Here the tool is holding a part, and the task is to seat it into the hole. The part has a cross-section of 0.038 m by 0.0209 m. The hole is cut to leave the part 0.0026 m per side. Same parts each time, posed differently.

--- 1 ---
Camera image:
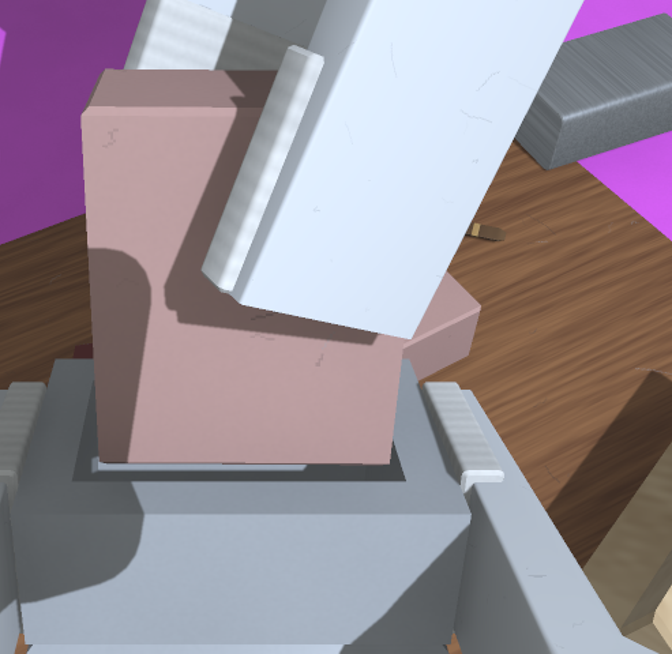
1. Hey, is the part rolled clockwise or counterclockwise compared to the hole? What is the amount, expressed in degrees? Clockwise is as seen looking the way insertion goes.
0.0°

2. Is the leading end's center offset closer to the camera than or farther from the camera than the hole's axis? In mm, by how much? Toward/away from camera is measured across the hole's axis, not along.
0 mm

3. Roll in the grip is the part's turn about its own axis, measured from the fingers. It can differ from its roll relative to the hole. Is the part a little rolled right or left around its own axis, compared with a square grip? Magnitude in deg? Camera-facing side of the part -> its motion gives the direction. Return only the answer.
Left, 24.0°

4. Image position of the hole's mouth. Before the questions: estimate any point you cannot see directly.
[236, 426]

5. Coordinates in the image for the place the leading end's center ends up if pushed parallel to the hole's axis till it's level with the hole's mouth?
[241, 426]

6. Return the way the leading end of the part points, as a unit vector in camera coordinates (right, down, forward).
[-0.01, 0.89, 0.45]

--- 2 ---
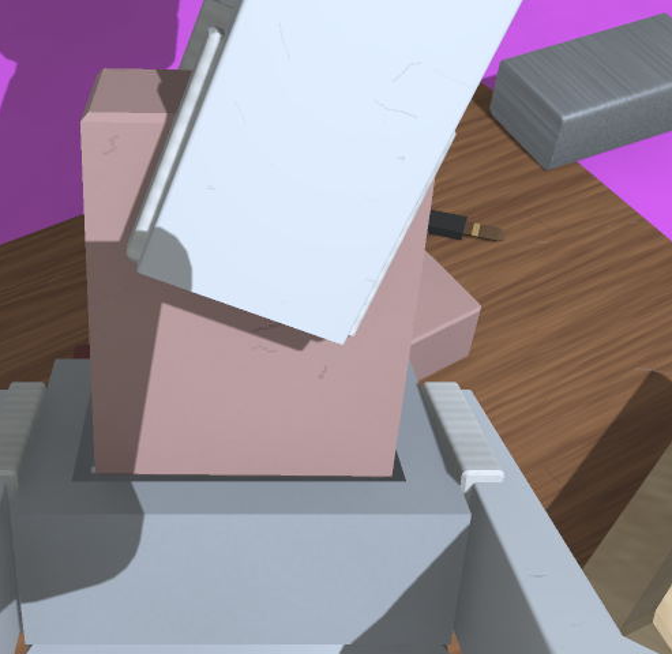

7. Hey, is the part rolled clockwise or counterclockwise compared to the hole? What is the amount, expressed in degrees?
Counterclockwise, 0.7°

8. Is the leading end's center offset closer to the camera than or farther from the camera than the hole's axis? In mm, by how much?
Closer, 3 mm

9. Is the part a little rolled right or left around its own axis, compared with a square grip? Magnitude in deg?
Right, 0.1°

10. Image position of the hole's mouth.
[236, 426]

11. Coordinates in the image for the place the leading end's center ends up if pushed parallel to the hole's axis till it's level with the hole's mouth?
[239, 437]

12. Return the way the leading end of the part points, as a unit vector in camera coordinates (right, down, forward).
[-0.02, 0.88, 0.48]

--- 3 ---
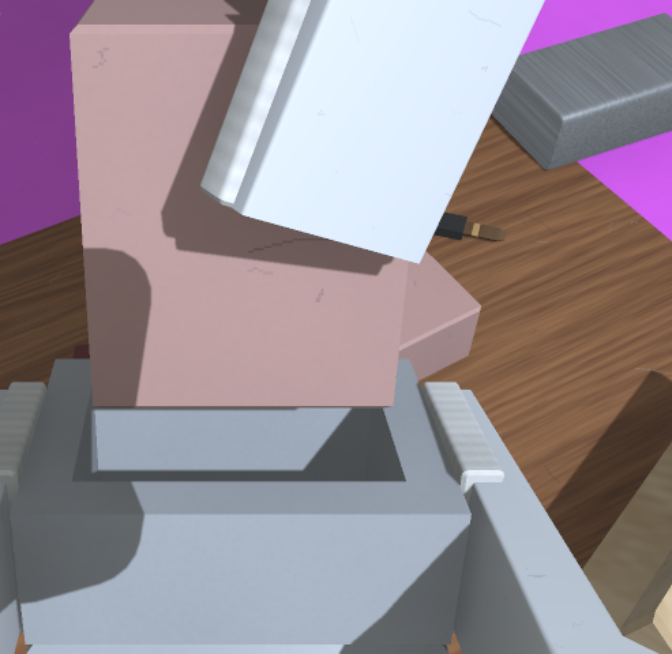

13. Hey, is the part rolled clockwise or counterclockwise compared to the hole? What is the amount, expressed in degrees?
0.0°

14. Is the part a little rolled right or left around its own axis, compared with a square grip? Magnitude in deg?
Left, 25.0°

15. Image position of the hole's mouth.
[236, 426]

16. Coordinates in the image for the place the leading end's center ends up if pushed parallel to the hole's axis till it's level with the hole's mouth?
[239, 426]

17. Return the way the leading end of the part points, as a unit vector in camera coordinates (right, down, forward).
[0.00, 0.89, 0.45]

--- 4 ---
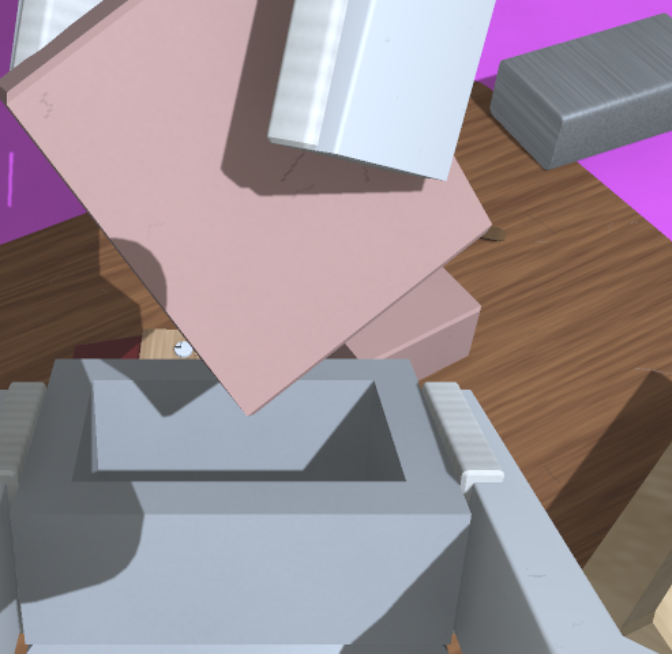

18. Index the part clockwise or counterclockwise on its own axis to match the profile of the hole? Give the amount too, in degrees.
Clockwise, 18.2°

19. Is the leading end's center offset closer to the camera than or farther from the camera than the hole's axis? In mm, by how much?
Farther, 1 mm

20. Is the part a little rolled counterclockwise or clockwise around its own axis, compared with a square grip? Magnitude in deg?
Clockwise, 26.0°

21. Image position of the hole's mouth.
[236, 426]

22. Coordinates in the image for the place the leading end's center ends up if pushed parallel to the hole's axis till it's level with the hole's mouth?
[330, 426]

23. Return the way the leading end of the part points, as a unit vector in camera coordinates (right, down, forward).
[0.55, 0.73, 0.39]

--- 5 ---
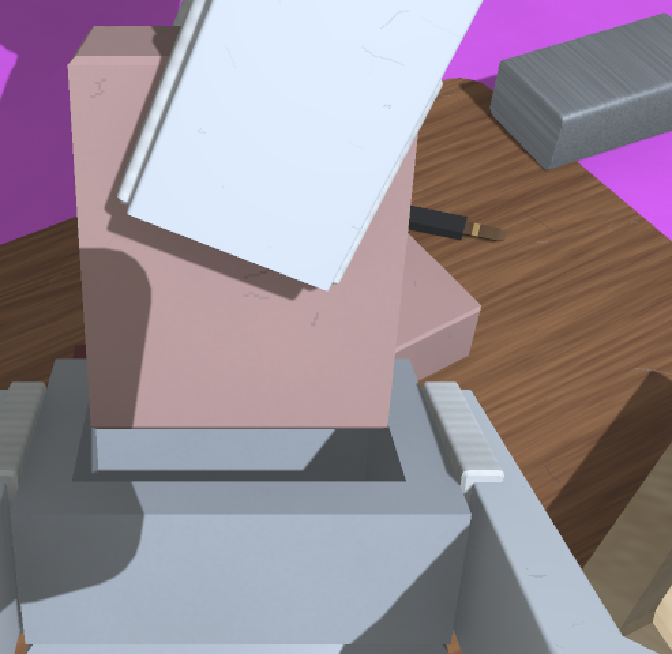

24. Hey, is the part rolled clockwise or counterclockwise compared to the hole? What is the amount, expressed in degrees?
0.0°

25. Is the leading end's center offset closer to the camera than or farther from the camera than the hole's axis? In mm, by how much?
0 mm

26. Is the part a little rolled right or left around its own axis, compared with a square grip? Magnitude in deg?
0.0°

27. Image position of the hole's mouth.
[236, 426]

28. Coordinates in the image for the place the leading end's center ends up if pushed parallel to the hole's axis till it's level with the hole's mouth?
[236, 426]

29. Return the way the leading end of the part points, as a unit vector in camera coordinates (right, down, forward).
[0.00, 0.89, 0.45]

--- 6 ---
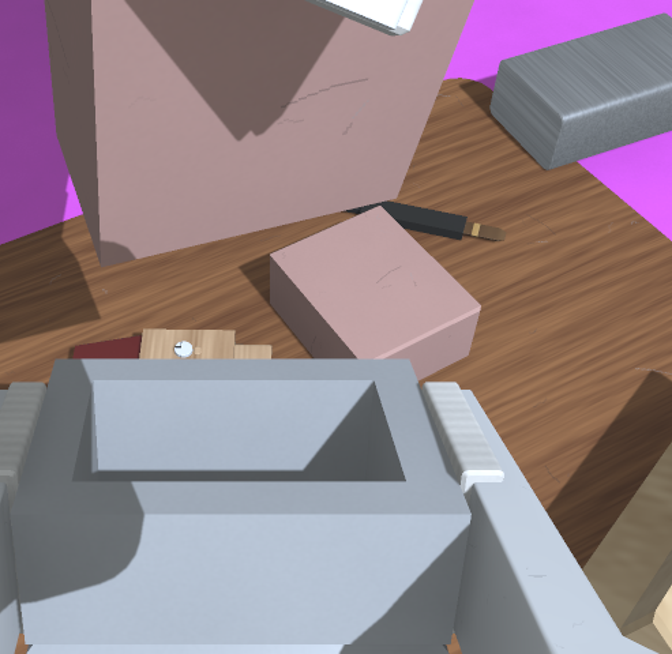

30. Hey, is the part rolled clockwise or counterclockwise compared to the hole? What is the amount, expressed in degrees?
Counterclockwise, 19.9°

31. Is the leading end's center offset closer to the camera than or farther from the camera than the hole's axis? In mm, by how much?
Farther, 2 mm

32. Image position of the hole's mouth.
[236, 426]

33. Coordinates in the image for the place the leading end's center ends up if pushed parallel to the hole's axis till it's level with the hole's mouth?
[222, 416]

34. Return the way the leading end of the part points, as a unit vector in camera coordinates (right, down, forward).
[-0.07, 0.51, 0.86]

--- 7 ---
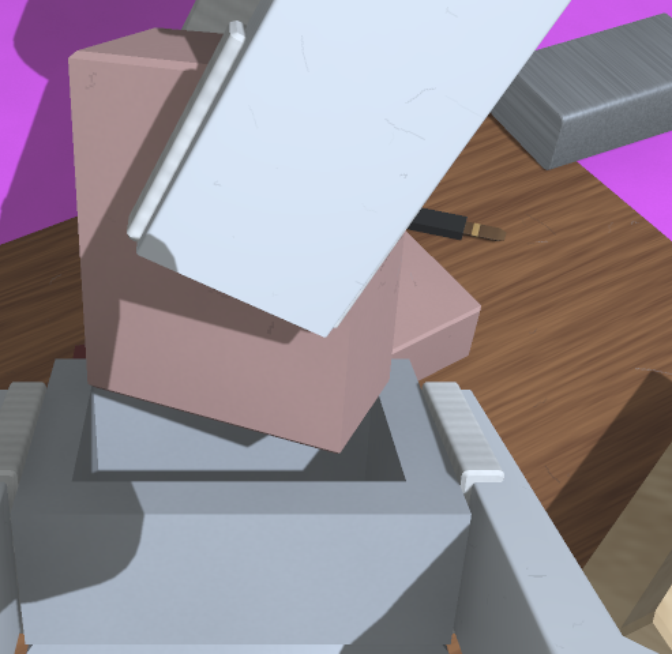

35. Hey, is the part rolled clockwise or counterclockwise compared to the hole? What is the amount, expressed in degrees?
Clockwise, 27.1°

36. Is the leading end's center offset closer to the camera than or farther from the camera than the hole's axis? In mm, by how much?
Farther, 5 mm

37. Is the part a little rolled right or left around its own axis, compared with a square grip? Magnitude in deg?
Left, 26.8°

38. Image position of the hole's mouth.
[236, 426]

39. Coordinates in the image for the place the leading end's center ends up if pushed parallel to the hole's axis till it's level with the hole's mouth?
[238, 408]

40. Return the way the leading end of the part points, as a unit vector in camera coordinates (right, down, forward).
[0.00, 0.89, 0.45]

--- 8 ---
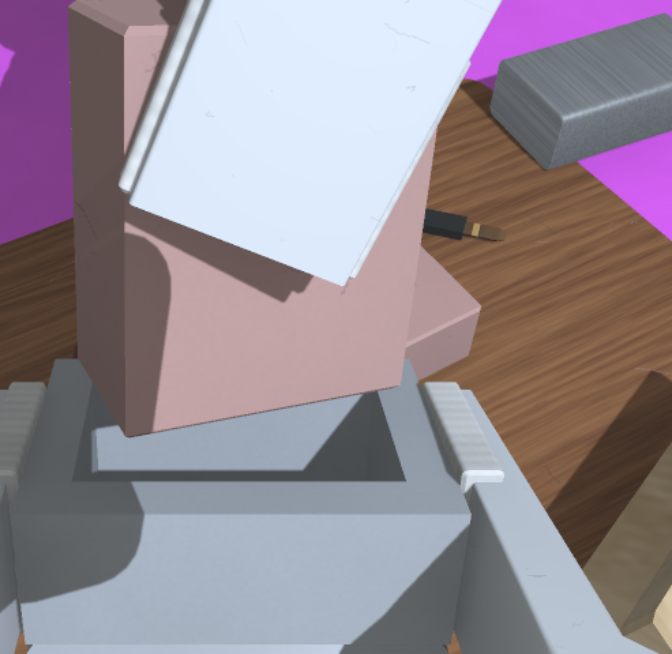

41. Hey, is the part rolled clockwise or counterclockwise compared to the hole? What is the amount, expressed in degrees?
Counterclockwise, 22.2°

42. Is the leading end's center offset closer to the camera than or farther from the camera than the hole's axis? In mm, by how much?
Closer, 2 mm

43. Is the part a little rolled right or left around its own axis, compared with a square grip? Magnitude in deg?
Right, 22.2°

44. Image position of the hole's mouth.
[236, 426]

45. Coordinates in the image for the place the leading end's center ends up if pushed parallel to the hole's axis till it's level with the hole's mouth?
[235, 435]

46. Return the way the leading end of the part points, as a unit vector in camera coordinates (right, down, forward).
[-0.03, 0.90, 0.44]
